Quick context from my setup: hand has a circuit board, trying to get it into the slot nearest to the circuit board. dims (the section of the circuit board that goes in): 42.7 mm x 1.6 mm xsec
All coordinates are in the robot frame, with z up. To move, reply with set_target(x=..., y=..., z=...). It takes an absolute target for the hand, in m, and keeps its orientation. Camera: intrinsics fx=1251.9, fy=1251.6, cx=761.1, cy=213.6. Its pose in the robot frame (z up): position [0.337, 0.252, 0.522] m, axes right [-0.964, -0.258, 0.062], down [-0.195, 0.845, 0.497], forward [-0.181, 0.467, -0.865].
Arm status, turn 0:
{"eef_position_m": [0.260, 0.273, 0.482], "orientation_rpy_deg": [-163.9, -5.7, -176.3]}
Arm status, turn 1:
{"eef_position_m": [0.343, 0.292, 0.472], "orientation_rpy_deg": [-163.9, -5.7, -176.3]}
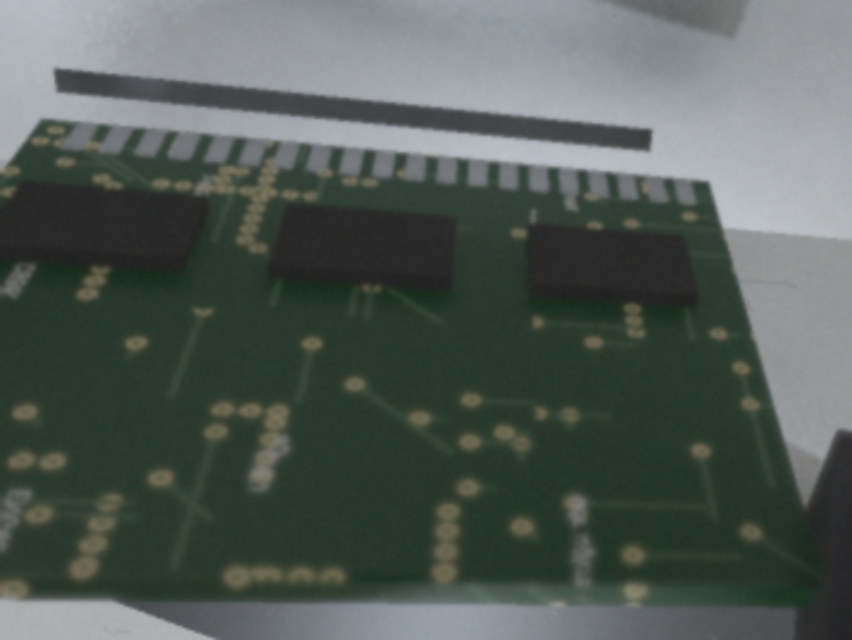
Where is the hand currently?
[0.343, 0.292, 0.472]
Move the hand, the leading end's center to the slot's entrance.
set_target(x=0.347, y=0.294, z=0.462)
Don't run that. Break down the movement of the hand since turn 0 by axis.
[0.083, 0.019, -0.010]
